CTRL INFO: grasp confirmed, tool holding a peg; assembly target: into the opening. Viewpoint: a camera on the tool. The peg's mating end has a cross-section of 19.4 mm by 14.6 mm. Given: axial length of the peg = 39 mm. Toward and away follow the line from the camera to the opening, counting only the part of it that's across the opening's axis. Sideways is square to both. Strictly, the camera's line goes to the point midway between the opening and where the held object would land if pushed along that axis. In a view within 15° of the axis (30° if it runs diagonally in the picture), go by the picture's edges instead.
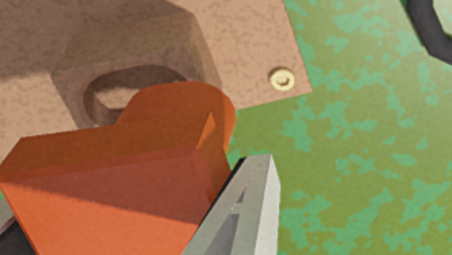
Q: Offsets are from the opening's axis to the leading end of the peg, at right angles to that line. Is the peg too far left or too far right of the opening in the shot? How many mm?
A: Right, 7.8 mm

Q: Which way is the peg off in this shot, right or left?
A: It's off to the right.

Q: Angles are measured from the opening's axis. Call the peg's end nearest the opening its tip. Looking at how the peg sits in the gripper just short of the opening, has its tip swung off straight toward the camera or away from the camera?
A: Its tip has swung 4° toward the camera.

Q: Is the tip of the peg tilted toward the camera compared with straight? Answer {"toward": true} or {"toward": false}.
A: {"toward": true}

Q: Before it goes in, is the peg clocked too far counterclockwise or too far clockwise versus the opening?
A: clockwise

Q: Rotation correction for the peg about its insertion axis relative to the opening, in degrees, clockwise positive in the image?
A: -3

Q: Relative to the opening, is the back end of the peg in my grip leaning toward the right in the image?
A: No

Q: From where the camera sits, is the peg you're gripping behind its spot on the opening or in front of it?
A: In front
